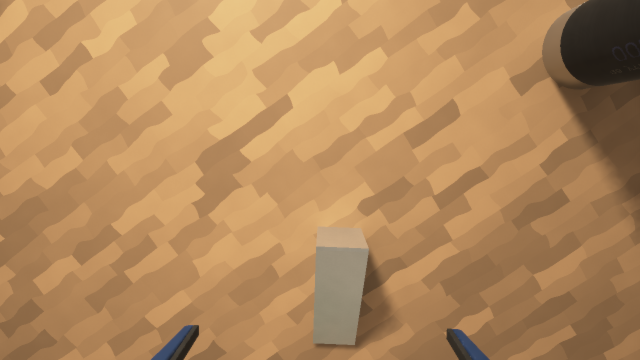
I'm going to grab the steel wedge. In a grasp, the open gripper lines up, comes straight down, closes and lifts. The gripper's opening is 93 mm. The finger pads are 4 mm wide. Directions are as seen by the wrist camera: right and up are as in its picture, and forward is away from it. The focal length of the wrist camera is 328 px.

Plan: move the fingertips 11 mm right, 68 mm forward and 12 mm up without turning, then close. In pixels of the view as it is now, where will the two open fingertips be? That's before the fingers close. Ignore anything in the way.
[260, 255] and [420, 257]

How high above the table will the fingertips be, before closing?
18 mm

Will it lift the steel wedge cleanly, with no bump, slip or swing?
Yes.

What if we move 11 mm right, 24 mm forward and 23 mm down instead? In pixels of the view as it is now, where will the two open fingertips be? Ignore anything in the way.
[242, 355] and [449, 358]

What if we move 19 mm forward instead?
[215, 309] and [429, 312]

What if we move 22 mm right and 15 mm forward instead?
[264, 313] and [485, 316]

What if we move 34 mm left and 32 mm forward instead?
[153, 298] and [348, 301]
